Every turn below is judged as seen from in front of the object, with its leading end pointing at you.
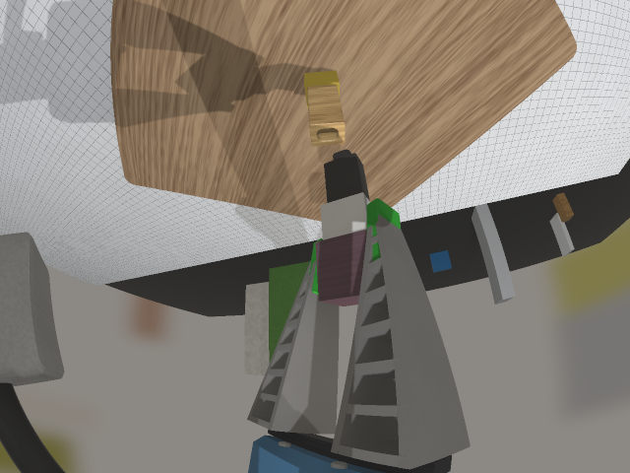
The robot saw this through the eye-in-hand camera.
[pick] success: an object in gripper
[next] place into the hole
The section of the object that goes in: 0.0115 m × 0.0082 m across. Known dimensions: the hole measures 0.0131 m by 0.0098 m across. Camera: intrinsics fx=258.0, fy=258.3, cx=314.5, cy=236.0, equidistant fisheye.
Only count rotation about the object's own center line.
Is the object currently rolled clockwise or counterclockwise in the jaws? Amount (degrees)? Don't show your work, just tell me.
counterclockwise, 26°
